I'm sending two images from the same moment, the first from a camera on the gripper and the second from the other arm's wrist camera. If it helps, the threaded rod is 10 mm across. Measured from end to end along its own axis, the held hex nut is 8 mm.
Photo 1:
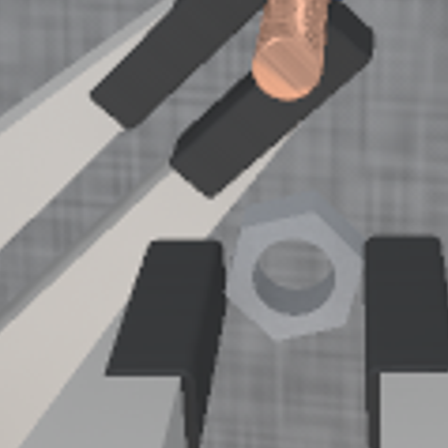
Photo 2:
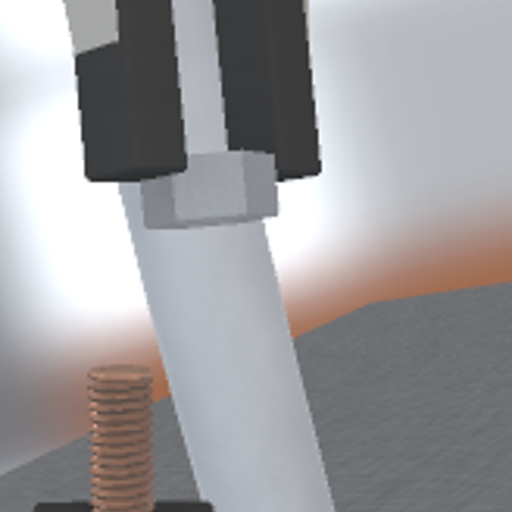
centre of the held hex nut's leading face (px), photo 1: (296, 252)
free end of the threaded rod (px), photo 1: (287, 69)
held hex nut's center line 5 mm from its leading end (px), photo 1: (294, 267)
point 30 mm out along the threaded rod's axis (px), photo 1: (272, 168)
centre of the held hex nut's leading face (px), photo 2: (212, 222)
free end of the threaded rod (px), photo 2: (120, 369)
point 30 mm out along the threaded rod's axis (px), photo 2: (119, 163)
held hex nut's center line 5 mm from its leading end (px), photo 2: (208, 185)
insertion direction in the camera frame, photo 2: [0.00, 0.97, 0.25]
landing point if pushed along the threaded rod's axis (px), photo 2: (211, 382)
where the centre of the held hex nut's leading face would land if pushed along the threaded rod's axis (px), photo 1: (304, 174)
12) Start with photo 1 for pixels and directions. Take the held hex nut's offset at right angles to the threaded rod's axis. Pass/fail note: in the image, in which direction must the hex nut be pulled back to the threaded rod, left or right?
Left
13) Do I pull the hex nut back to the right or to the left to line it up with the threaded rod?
left
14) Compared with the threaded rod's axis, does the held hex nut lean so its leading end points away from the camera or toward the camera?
away
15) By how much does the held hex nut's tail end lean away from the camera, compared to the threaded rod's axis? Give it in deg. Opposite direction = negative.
-8.9
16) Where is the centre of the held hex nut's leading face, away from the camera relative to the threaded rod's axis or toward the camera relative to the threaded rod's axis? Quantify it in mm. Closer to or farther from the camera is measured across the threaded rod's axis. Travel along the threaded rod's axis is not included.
away, 16.2 mm
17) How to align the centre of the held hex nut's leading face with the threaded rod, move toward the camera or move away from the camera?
toward
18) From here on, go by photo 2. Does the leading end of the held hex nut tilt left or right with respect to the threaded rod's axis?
right
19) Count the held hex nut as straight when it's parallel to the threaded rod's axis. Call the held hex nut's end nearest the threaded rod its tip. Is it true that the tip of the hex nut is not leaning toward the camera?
No
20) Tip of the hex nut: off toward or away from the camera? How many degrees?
Toward, 7.1°
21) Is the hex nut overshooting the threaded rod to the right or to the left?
right
